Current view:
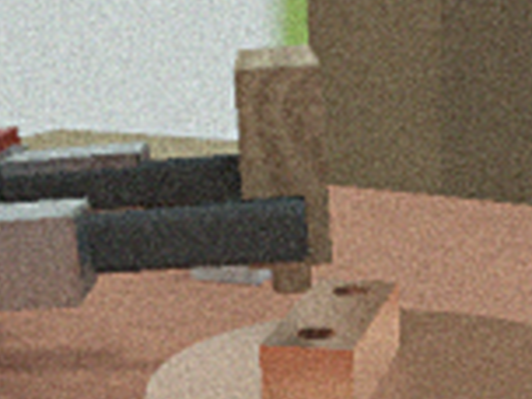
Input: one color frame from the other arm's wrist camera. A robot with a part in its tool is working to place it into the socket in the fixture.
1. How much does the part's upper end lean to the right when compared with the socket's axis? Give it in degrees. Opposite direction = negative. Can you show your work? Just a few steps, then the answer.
Lower end at [290, 270]
50 mm back along its center line: [274, 58]
If it were straight, that would be at [284, 58]
The difference has a component of 10.4 px to the left
At about 4.4 px/mm, that's 10.4 / 4.4 = 2.4 mm
Its upper end leans asin(2.4 / 50) = 3° that way, so its lower end points to the right
Answer: -3

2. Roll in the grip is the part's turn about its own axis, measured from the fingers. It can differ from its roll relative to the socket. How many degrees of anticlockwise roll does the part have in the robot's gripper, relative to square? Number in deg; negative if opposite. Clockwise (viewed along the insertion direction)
4

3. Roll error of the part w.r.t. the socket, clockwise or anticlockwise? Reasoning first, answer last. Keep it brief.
Across its lower end, its midline runs from [272, 272] to [308, 269]
Matched to the socket, that would run from [272, 270] to [307, 270]
So it's rolled about 17° anticlockwise
Answer: Anticlockwise
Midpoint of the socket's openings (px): [334, 310]
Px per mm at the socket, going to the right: 4.2
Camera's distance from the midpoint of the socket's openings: 29.0 cm
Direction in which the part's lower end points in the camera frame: [0.06, 0.96, 0.27]
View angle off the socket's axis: 73°
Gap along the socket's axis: 10.5 mm
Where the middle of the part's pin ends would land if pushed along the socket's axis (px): [291, 313]
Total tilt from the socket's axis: 3°
